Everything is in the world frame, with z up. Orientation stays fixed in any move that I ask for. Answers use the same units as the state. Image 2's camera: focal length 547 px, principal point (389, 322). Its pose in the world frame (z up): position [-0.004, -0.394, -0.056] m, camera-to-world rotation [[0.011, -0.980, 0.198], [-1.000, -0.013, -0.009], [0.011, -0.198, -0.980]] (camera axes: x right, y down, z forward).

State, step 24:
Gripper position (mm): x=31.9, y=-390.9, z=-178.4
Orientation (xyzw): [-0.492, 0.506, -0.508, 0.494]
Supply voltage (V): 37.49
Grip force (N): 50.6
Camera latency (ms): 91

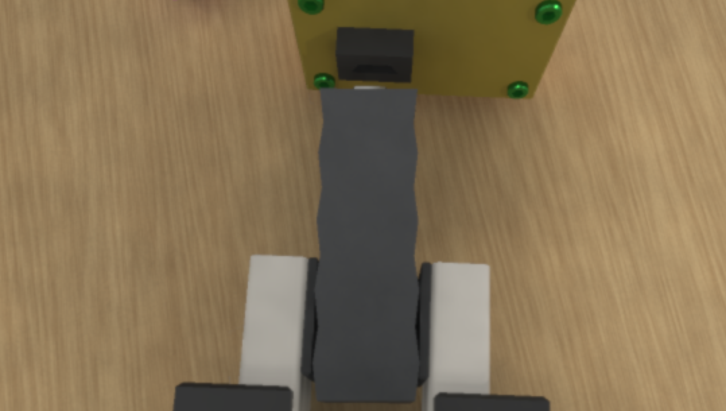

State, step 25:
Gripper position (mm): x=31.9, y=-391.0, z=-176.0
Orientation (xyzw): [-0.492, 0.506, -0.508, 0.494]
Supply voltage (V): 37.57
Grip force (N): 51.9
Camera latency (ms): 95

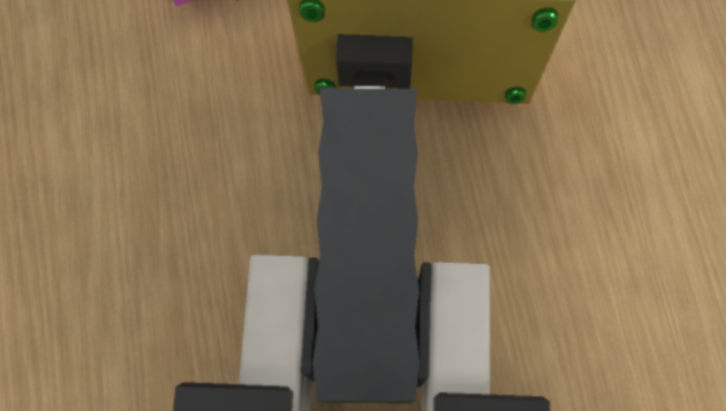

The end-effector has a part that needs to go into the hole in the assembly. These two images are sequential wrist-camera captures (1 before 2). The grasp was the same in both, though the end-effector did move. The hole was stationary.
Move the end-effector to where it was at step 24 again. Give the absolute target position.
x=31.9, y=-390.9, z=-178.4
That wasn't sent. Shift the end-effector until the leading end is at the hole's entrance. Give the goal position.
x=36.6, y=-391.9, z=-177.4
